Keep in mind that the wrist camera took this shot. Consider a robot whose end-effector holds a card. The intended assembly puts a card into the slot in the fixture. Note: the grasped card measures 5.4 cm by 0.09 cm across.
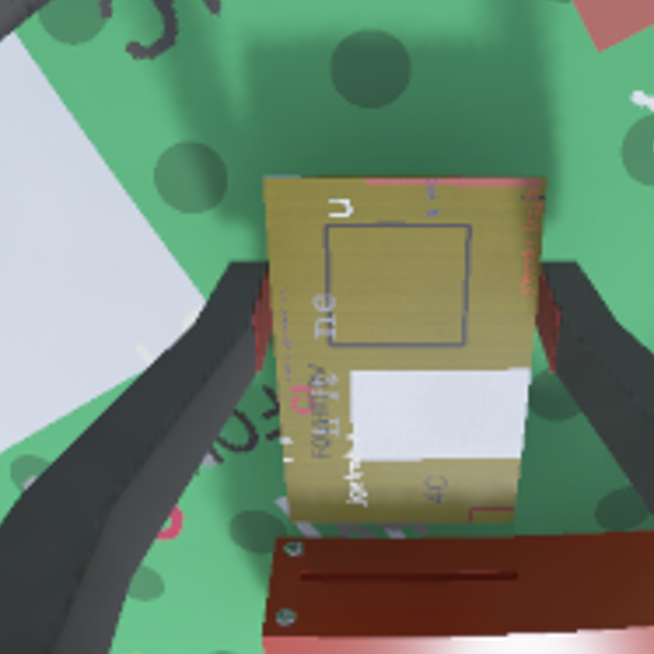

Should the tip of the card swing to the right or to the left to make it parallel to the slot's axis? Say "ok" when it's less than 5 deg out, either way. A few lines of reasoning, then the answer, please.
Tip at [401, 522]
50 mm back along its center line: [404, 342]
If it were straight, that would be at [404, 342]
The difference has a component of 0.2 px to the left
At about 4.83 px/mm, that's 0.2 / 4.83 = 0.0 mm
Its back end leans asin(0.0 / 50) = 0° that way
=> ok
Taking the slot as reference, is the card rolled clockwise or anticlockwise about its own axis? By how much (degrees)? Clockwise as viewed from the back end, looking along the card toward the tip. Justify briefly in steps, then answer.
Across its tip, its midline runs from [295, 522] to [507, 521]
Matched to the slot, that would run from [295, 522] to [507, 521]
So it's rolled about 0°
=> 0 deg
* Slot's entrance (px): [409, 577]
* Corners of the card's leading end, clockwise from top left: [295, 520], [507, 520], [507, 522], [295, 523]
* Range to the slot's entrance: 21.2 cm
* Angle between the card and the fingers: 90 deg
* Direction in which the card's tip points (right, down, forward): [0.00, 0.89, 0.45]
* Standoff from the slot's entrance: 19.0 mm
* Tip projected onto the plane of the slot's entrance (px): [400, 577]
